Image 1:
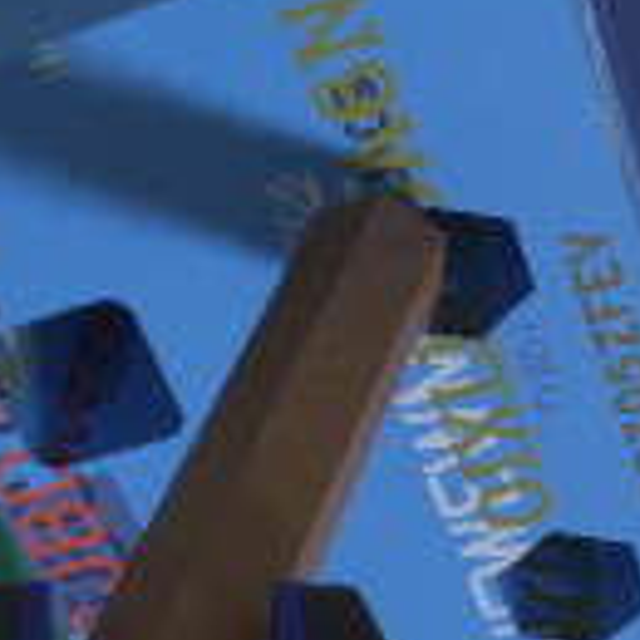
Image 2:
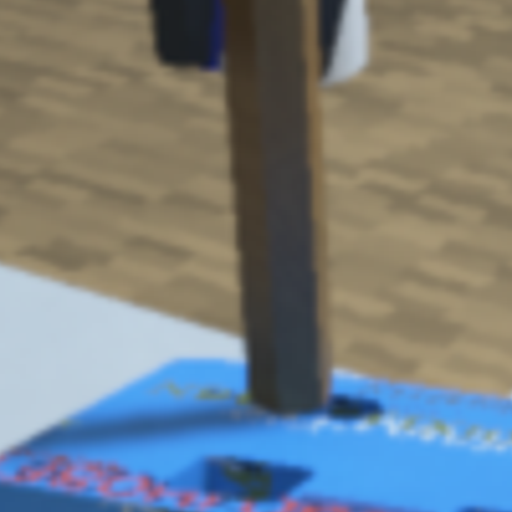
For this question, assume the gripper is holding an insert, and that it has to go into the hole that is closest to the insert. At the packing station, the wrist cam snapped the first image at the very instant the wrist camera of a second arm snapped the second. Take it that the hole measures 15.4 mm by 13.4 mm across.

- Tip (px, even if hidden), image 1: (381,245)
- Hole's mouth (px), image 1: (454,275)
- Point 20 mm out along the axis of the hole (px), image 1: (456,393)
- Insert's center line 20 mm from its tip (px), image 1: (315,380)
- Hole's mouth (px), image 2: (339,407)
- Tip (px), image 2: (291,399)
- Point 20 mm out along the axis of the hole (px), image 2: (344,281)
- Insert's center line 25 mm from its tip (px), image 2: (282,254)
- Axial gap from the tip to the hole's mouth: 2 mm
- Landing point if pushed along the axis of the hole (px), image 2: (290,409)
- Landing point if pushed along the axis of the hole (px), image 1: (382,236)
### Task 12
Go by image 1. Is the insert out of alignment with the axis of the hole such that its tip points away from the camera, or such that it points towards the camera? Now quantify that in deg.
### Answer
7° towards
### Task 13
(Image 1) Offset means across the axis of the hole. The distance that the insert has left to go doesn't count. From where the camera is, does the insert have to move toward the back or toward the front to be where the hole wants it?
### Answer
back
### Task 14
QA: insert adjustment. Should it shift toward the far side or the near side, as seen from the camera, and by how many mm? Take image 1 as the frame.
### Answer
Far side, 4 mm
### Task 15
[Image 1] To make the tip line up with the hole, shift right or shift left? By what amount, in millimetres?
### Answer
7 mm right
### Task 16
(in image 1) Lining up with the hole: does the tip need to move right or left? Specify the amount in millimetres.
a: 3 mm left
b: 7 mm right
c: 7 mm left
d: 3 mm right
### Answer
b
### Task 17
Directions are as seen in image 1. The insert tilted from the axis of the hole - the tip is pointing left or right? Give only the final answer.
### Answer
Right
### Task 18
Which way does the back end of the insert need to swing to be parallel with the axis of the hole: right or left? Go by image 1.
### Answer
Right
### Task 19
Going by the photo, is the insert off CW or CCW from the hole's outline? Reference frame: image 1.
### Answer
It's off 23° CW.
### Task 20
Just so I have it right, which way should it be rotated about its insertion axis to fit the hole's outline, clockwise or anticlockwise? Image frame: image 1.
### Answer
Anticlockwise
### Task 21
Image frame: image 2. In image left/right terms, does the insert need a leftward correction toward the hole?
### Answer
No
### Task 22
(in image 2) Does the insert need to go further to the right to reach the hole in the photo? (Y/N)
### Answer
Y
